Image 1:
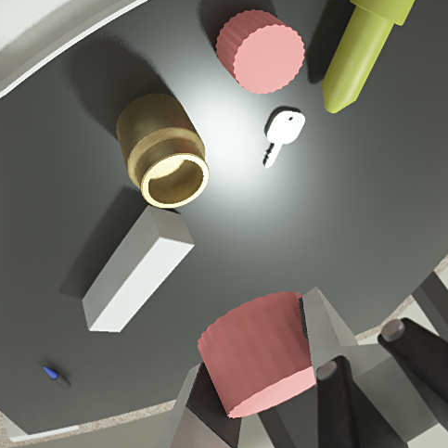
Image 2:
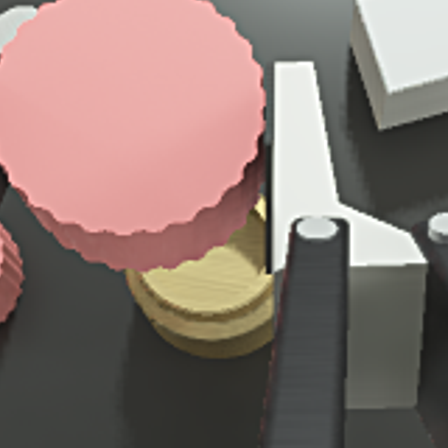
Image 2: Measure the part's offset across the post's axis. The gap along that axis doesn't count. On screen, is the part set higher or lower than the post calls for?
lower

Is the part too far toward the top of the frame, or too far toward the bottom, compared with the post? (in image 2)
Too far toward the bottom

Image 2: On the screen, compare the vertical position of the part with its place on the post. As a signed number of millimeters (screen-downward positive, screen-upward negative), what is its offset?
+5 mm

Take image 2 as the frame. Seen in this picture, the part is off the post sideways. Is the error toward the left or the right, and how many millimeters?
Toward the left, 6 mm

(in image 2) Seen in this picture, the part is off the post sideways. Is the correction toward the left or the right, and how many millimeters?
Toward the right, 6 mm

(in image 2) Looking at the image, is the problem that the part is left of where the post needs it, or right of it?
It's left of it.
